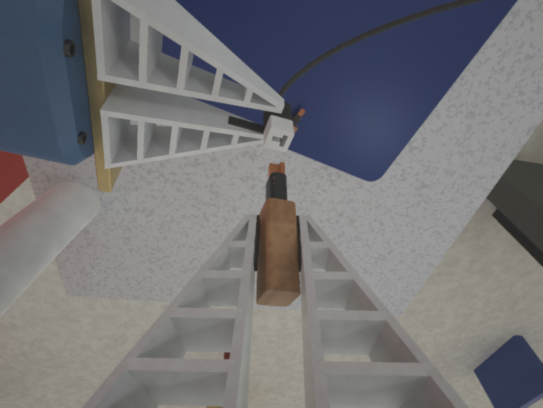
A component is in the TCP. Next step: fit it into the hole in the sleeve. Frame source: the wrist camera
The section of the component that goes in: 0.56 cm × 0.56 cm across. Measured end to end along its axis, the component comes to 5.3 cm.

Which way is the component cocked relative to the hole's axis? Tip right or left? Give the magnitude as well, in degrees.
Right, 2.1°
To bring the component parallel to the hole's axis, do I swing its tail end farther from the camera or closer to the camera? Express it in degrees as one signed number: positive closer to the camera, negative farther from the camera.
6.0
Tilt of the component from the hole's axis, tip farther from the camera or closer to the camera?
Closer
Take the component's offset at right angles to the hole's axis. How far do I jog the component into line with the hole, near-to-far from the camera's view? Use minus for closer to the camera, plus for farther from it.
-4 mm
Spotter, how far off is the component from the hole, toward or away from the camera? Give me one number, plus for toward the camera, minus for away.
-4 mm
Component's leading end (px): [275, 165]
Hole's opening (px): [278, 140]
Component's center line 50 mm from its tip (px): [277, 289]
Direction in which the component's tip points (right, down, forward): [0.00, -0.82, 0.57]
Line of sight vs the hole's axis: 37.7°
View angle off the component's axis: 48.2°
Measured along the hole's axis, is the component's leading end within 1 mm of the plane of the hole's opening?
No
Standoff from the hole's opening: 10 mm
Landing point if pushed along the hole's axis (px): [274, 148]
